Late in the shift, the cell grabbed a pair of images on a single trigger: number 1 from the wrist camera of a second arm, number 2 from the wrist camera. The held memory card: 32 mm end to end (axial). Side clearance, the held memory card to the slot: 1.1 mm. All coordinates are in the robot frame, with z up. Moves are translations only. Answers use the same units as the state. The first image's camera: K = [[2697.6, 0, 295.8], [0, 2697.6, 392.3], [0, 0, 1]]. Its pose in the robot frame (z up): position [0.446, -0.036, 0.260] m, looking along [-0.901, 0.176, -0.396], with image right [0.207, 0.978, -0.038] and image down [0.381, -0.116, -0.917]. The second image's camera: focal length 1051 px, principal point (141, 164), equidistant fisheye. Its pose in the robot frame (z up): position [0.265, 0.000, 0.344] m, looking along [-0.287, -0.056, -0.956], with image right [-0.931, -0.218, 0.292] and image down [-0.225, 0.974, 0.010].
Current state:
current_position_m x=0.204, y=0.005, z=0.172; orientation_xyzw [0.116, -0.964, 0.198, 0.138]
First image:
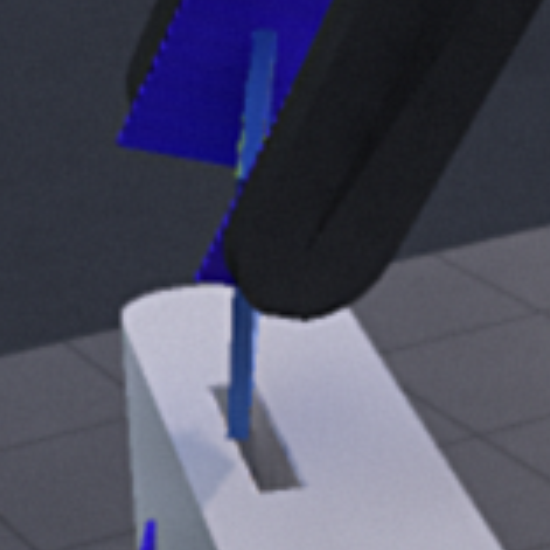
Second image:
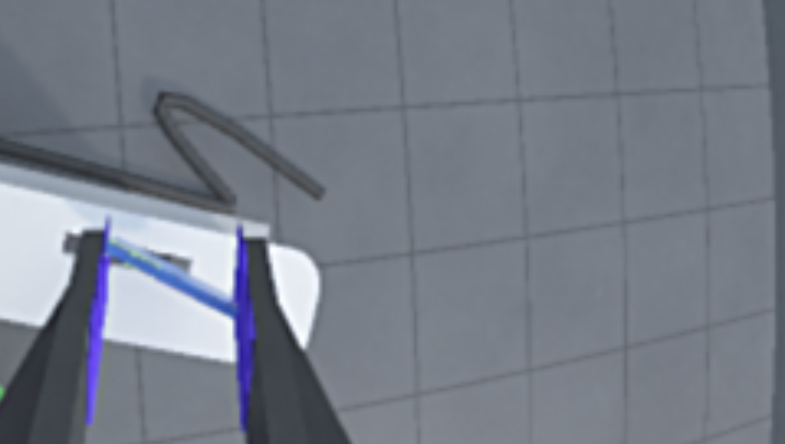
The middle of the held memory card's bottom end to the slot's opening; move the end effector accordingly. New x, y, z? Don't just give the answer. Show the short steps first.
Now at x=0.204, y=0.005, z=0.172
Move by x=0.007, y=-0.001, z=-0.005
x: 0.204 + 0.007 = 0.211
y: 0.005 - 0.001 = 0.004
z: 0.172 - 0.005 = 0.167
=> x=0.211, y=0.004, z=0.167

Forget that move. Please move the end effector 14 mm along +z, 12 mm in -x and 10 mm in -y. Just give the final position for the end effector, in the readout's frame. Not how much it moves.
x=0.192, y=-0.005, z=0.186
